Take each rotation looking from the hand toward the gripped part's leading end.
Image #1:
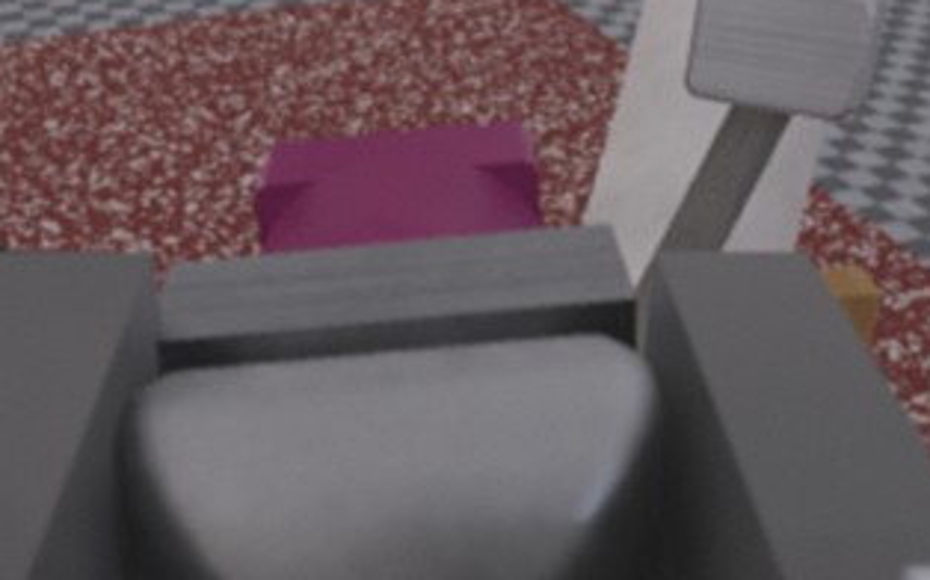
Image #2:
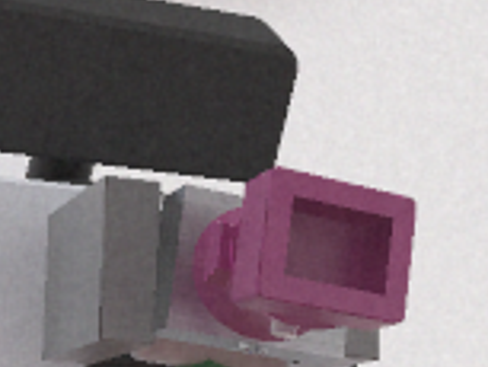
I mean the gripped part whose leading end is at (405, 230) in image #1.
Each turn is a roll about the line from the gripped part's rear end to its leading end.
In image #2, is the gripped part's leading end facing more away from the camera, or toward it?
Toward
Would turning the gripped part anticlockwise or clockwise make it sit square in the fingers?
Clockwise
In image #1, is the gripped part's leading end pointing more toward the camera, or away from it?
Away
